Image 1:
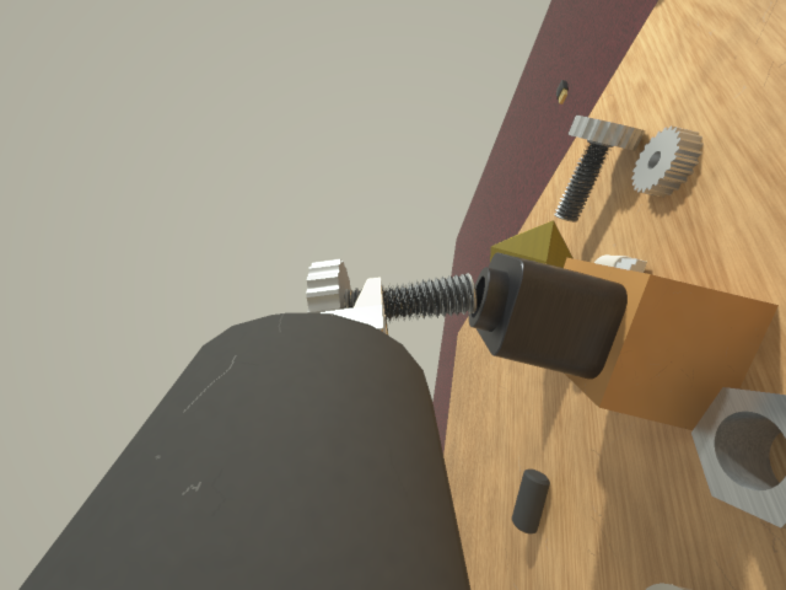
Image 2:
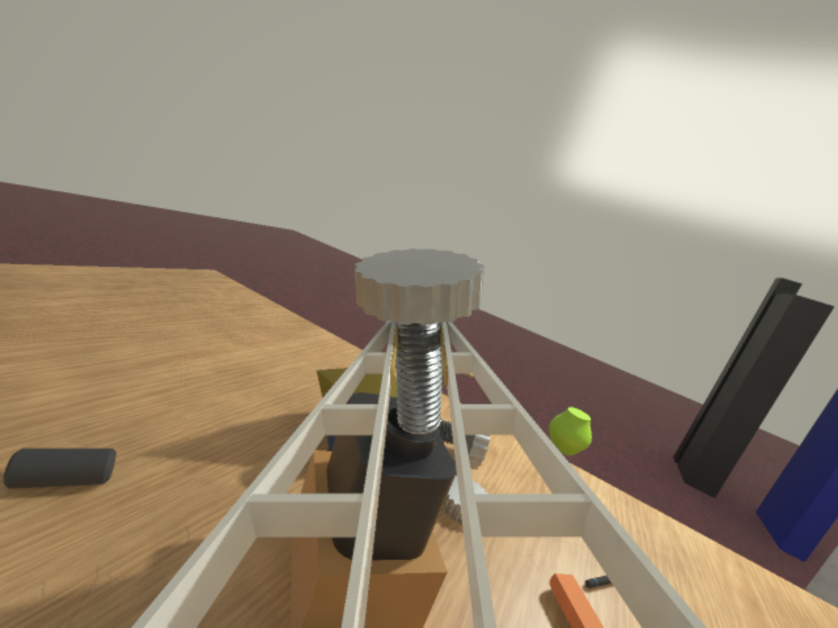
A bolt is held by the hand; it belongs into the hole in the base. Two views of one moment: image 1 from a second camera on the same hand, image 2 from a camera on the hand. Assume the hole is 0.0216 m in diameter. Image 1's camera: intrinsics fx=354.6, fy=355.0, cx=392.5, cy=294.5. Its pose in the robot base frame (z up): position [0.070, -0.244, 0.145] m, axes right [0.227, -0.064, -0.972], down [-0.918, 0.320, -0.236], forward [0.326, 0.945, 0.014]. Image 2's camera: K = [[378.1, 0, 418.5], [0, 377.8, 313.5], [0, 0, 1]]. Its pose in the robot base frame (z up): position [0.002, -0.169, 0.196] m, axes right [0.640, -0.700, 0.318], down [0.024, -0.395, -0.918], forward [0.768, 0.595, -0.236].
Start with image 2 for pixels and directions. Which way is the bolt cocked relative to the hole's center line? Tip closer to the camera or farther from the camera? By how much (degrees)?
13 degrees farther

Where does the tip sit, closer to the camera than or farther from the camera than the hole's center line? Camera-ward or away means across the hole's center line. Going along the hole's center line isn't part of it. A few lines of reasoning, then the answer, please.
Image 2: tip at (419, 420), hole at (408, 420)
Image 1: tip at (471, 293), hole at (477, 297)
Let g be the gap along the axis, d the offset away from image 2's camera, and s the offset to the right in image 2
s ≈ 4.6 mm
In image 2 it looks 1.8 mm out along the axis: 0.87 g + 0.49 d - 0.01 s = 1.8
In image 1 it looks -1.1 mm across the axis (down is positive): -0.58 d - 0.82 s = -1.1
Solving: g = 4.7 mm, d = -4.6 mm
Answer: closer

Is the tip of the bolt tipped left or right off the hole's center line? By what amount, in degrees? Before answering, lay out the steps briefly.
Tip at (419, 420)
50 mm back along its center line: (419, 321)
If it were straight, that would be at (456, 319)
The difference has a component of 34.1 px left
At about 2.44 px/mm, that's 34.1 / 2.44 = 14.0 mm
Its rear end leans asin(14.0 / 50) = 16° that way, so its tip points right
Answer: 16 degrees right
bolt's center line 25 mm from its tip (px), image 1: (420, 299)
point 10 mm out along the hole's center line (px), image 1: (458, 292)
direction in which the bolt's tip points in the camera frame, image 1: [0.99, -0.13, -0.01]
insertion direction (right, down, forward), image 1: [0.97, 0.24, -0.01]
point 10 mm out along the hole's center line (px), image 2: (415, 402)
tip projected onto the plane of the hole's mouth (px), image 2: (416, 429)
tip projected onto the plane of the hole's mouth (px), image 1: (481, 295)

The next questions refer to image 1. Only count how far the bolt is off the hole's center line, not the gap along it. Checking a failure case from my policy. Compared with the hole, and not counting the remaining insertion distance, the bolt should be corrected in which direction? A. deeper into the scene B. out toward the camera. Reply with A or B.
A

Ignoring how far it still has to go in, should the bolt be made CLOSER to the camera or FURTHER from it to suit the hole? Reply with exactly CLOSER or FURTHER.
FURTHER

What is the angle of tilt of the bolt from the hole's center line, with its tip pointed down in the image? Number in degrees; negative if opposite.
-21

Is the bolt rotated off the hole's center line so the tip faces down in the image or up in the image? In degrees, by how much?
21 degrees up
